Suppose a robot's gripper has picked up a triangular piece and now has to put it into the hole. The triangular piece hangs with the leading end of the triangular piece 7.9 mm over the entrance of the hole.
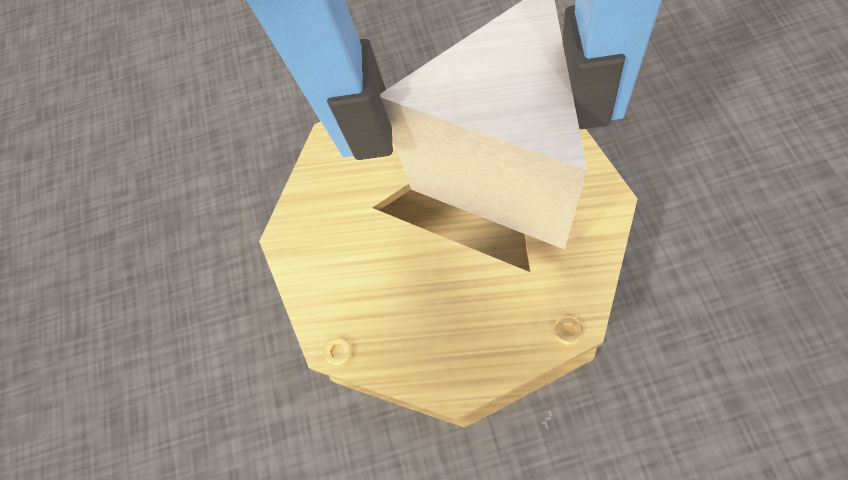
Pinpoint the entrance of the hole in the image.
(469, 196)

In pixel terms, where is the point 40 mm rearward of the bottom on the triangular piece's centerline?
(503, 91)

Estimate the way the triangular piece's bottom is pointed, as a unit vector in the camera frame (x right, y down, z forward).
[0.12, 0.34, 0.93]

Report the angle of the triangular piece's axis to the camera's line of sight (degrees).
25°

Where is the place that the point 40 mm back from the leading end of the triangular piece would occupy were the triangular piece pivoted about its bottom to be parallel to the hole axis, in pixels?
(499, 83)

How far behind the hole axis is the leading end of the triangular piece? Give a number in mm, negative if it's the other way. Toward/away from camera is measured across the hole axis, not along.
0.1

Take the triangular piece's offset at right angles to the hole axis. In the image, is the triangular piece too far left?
No

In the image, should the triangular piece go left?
Yes

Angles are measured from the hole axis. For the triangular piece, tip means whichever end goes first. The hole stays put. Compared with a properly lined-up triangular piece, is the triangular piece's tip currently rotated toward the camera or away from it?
The tip is rotated 3° away from the camera.

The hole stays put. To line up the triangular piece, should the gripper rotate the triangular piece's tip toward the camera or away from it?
Rotate the tip 3° toward the camera.
